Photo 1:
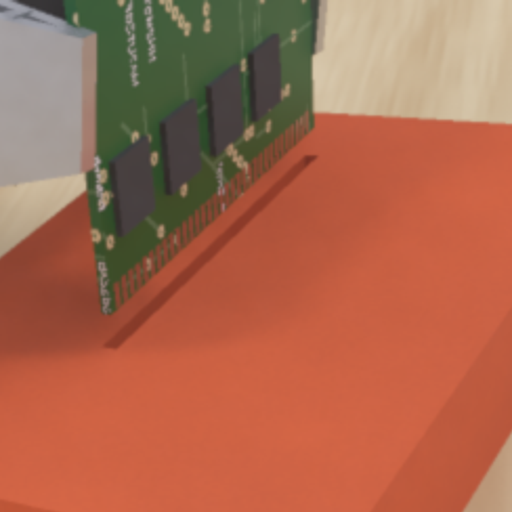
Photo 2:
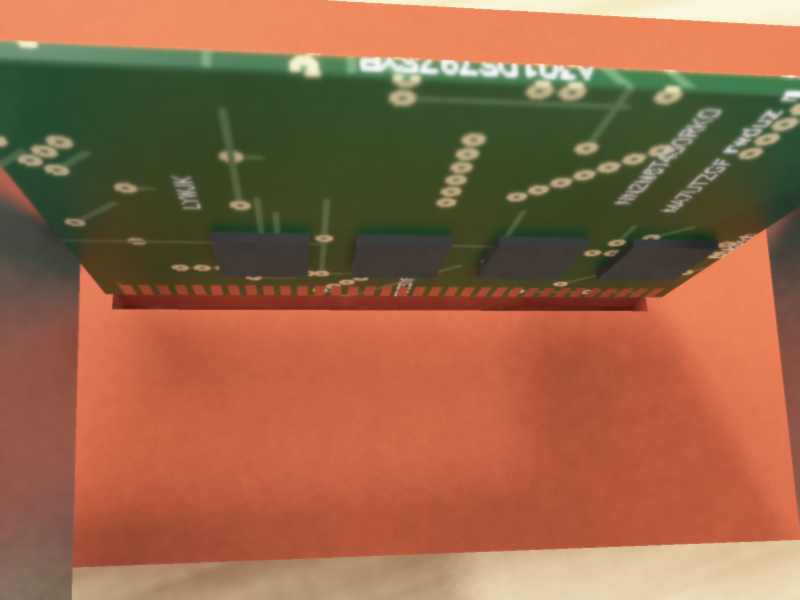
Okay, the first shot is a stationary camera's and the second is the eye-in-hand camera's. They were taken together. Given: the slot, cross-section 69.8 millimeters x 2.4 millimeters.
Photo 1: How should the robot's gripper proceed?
It's lined up and straight, so guide it straight in.
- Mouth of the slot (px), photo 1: (220, 241)
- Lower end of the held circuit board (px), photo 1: (218, 212)
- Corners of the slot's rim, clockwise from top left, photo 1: (103, 344), (303, 156), (317, 157), (119, 347)
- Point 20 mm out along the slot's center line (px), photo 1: (212, 112)
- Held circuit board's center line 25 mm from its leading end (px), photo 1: (207, 45)
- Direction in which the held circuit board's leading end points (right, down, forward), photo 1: [0.15, 0.82, 0.55]
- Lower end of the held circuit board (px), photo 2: (396, 290)
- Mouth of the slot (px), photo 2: (391, 301)
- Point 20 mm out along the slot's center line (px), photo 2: (413, 246)
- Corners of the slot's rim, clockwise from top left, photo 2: (118, 291), (641, 294), (643, 311), (117, 309)
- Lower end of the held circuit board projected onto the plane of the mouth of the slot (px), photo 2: (391, 301)
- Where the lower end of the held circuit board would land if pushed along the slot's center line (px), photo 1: (220, 242)
